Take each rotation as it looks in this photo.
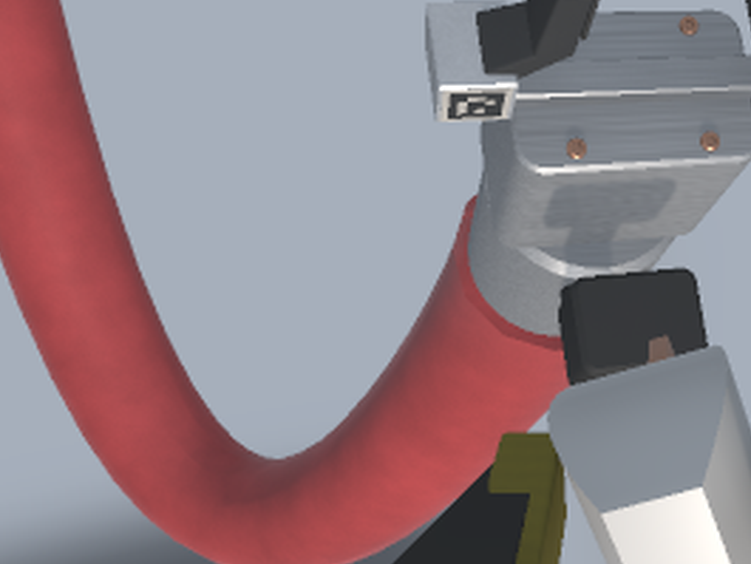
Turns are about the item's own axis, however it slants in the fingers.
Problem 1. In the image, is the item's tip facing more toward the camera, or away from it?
Away
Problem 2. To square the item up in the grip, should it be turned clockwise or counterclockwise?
Clockwise
